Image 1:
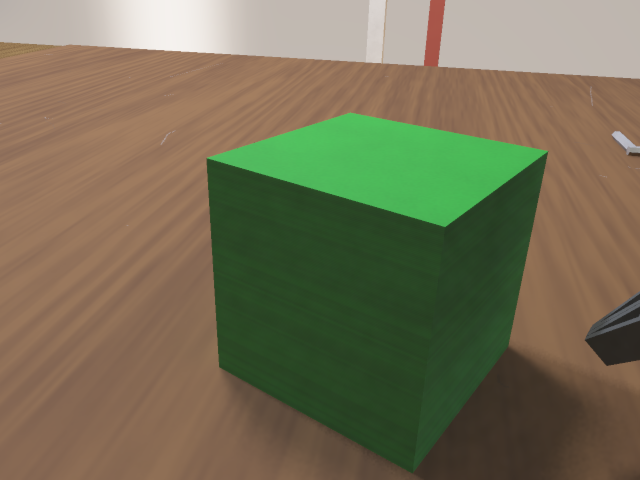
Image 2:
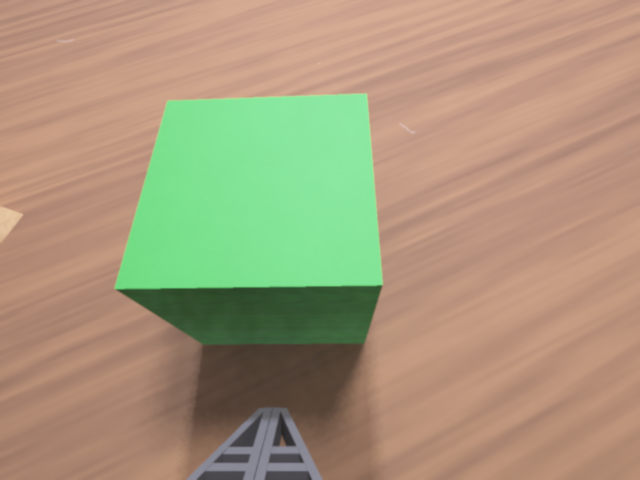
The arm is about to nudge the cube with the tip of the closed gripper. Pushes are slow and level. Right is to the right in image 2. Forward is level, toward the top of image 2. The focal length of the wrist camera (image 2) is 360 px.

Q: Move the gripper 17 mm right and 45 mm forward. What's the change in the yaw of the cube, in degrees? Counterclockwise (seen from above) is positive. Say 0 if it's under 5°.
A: 22

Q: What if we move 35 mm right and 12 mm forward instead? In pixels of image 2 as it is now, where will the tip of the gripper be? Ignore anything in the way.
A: [399, 373]

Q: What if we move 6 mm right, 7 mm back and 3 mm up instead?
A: [293, 448]
